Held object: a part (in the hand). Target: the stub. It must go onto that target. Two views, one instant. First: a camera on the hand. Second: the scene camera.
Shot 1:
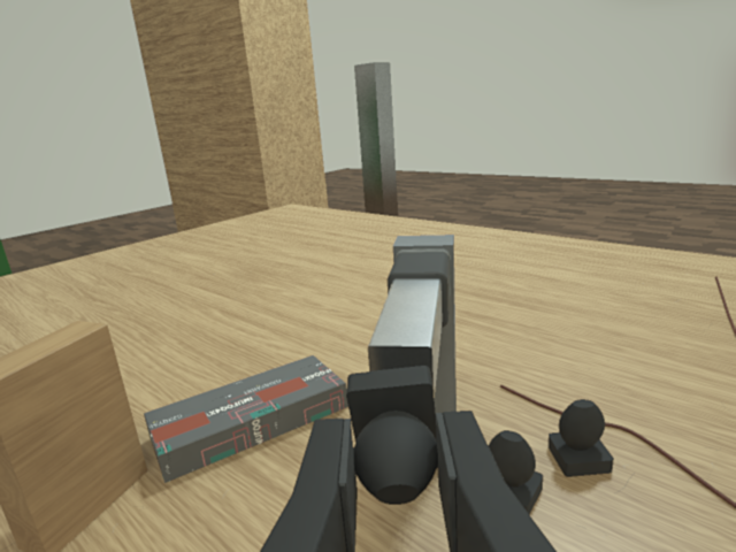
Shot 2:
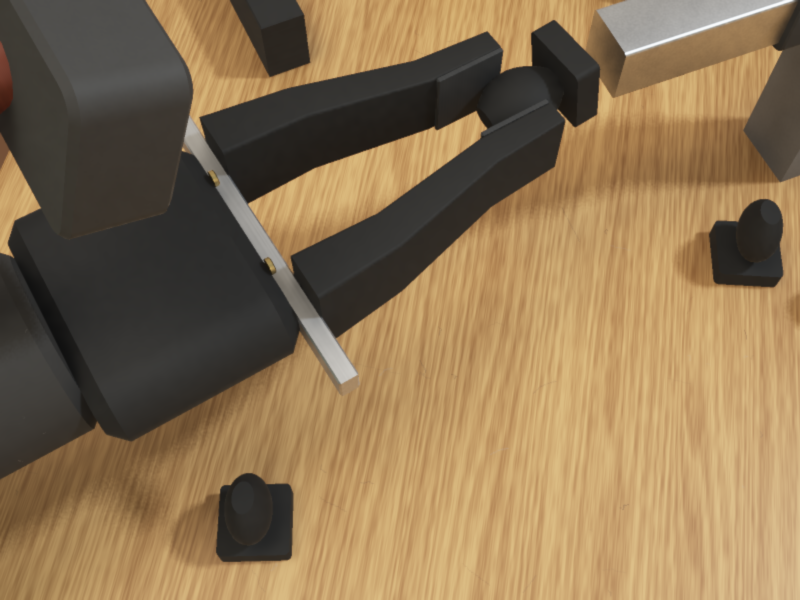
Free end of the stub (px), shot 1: (401, 374)
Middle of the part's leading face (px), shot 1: (392, 401)
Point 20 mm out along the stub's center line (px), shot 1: (392, 411)
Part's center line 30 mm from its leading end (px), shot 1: (396, 481)
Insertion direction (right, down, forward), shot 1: [0.17, -0.34, 0.92]
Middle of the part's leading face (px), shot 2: (575, 67)
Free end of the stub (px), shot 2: (604, 54)
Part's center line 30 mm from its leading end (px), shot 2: (496, 114)
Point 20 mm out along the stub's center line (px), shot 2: (546, 73)
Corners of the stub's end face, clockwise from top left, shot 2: (595, 8), (626, 55), (613, 99), (584, 54)
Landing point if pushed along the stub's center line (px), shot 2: (599, 60)
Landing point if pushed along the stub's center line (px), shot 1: (395, 386)
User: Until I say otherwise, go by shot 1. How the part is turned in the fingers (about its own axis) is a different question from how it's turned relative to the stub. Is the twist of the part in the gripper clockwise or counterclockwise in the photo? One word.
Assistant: counterclockwise
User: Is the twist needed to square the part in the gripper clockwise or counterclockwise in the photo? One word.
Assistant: clockwise
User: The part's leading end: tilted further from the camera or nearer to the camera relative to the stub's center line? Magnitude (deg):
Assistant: Nearer, 4°
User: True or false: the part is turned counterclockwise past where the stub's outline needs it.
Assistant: True
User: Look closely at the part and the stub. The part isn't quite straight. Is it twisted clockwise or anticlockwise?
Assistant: anticlockwise
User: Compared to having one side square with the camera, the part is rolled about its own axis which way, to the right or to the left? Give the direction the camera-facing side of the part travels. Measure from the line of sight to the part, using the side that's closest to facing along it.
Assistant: Left
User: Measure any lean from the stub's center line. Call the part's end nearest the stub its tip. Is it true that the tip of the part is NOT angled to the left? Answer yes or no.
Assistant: no
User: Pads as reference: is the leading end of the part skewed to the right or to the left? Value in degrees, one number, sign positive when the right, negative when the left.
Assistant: 1
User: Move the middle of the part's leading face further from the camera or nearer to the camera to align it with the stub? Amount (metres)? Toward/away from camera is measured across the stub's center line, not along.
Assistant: Nearer, 0.0047 m
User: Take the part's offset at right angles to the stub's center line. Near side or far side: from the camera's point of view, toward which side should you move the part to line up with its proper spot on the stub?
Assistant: Near side
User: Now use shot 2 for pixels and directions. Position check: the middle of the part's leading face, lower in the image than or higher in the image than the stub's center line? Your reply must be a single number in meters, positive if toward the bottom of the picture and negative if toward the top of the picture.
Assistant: 0.0011
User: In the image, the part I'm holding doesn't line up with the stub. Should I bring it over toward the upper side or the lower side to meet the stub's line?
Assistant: upper
